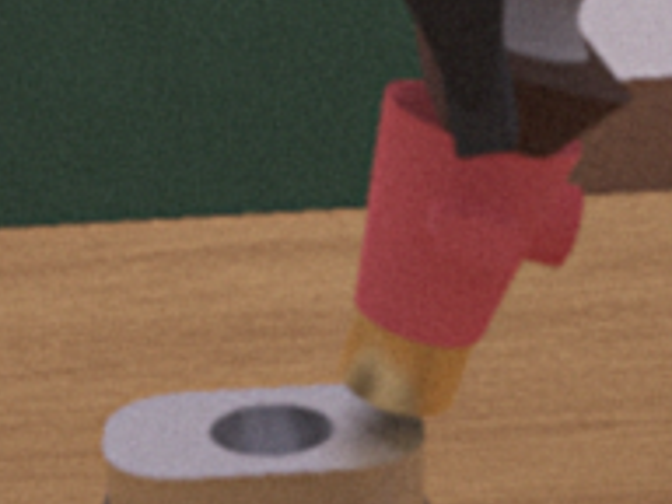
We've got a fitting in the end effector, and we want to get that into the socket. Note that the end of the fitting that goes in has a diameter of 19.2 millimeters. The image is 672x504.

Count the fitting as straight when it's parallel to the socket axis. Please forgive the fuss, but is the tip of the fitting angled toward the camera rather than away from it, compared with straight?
No
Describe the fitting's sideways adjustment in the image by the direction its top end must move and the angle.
Left, 17°
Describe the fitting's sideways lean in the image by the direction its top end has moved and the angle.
Right, 17°
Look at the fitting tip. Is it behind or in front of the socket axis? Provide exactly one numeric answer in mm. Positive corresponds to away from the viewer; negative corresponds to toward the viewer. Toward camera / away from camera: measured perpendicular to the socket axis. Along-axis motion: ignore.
9
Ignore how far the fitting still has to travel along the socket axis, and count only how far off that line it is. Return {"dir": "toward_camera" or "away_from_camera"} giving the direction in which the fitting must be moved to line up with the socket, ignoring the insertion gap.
{"dir": "toward_camera"}
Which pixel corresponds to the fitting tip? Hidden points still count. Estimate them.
(394, 387)
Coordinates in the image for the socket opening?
(271, 429)
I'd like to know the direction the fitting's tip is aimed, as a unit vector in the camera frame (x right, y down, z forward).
[-0.25, 0.83, 0.49]
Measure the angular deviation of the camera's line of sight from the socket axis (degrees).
65°
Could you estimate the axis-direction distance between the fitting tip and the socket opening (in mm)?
3 mm
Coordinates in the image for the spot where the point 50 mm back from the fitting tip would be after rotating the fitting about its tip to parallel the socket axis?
(394, 67)
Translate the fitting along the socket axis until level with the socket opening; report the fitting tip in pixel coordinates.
(394, 403)
